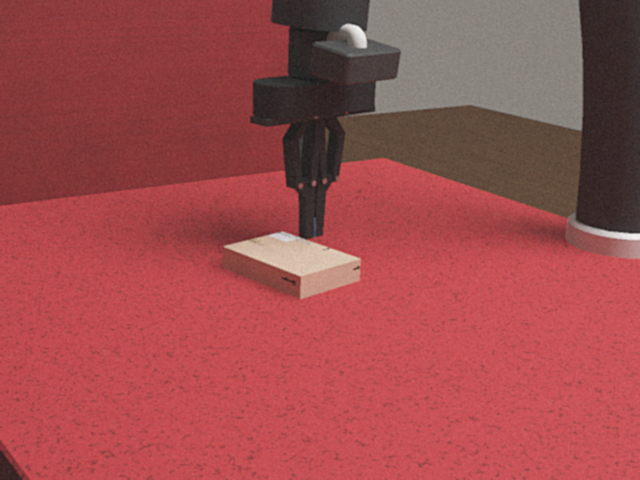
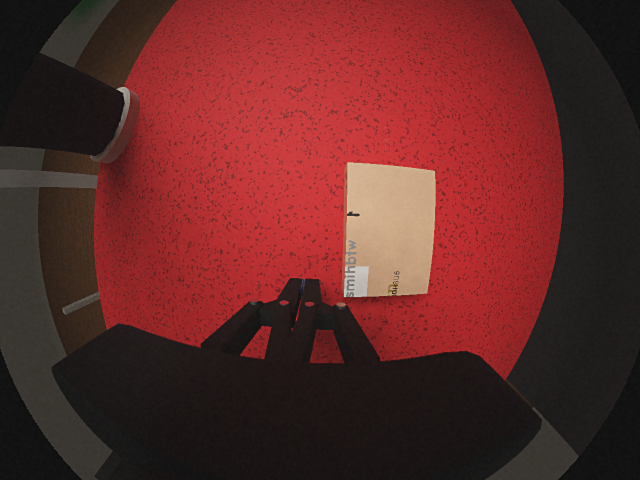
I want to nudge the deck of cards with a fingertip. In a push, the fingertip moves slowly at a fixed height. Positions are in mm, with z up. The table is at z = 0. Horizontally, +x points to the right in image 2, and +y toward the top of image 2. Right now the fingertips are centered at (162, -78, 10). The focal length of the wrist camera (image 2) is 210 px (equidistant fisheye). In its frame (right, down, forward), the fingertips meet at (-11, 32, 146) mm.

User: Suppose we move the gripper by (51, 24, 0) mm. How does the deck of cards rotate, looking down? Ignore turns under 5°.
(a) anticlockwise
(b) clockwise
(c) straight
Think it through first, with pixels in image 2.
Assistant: The push goes from (304, 284) to (376, 251).
In image 2, it goes mostly right.
The center of mass is at (389, 231).
The push's line passes below the center of mass.
Pushing right, below the center of mass, turns it counterclockwise.
Answer: a
